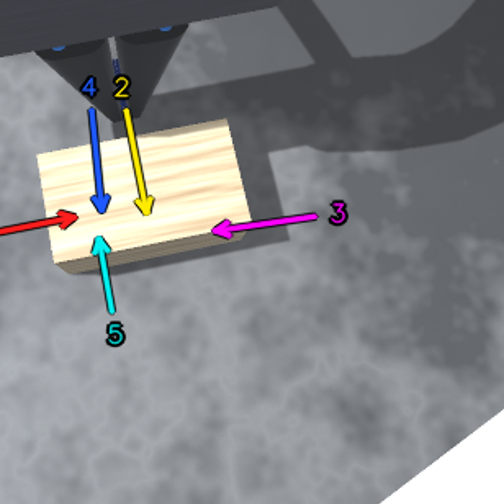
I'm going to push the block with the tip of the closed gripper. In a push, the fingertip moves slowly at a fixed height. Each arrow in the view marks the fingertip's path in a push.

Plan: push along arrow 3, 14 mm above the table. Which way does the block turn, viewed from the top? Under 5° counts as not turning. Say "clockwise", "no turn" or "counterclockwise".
clockwise
